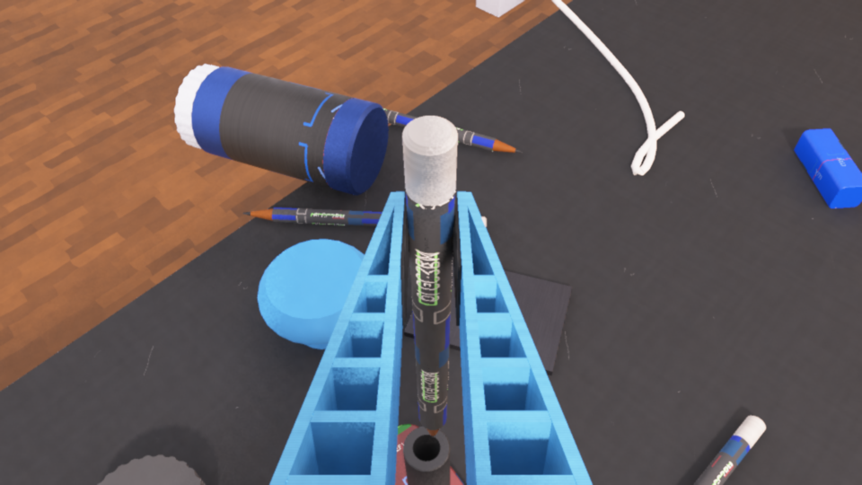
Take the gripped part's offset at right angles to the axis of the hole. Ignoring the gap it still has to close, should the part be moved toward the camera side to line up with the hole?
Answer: No

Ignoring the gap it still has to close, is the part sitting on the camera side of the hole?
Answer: Yes

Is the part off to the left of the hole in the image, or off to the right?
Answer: It's off to the right.

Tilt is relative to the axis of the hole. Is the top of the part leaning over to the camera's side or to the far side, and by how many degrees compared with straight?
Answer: To the camera's side, 5 degrees.
